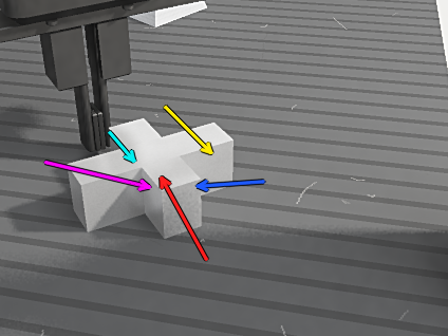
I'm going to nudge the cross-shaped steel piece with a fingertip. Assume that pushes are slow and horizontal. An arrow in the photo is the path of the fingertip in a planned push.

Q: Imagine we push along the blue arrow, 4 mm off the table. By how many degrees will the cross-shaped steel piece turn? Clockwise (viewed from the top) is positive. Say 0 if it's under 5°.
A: -13
